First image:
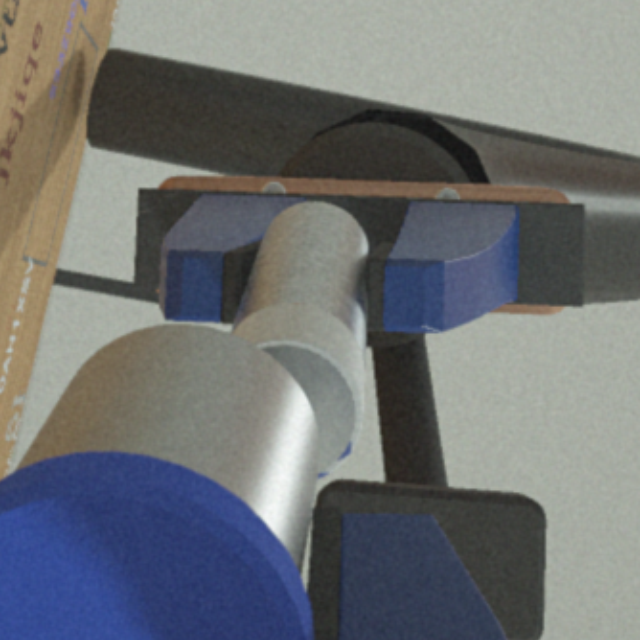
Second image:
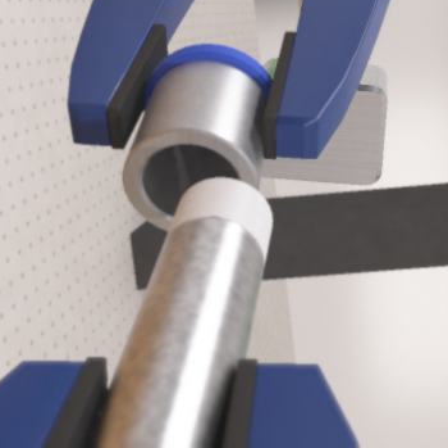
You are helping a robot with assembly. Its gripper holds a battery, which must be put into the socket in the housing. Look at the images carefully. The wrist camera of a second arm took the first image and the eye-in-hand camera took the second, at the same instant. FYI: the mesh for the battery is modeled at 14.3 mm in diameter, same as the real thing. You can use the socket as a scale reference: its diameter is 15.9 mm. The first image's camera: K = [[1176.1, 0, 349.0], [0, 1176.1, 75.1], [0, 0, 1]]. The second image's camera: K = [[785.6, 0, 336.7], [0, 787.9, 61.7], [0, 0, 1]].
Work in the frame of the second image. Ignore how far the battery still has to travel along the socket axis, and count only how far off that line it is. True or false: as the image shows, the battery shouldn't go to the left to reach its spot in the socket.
False
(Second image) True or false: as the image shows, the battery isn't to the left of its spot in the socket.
True
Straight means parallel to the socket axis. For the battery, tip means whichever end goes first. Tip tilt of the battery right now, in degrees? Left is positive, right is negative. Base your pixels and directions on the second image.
-3°
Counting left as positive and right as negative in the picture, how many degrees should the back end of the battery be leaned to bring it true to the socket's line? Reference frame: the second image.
-3°
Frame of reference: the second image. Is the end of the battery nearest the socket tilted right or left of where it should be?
right
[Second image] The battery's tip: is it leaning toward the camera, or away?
away
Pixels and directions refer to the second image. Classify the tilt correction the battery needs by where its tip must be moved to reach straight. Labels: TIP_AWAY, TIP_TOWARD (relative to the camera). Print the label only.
TIP_TOWARD
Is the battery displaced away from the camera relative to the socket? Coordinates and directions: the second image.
No
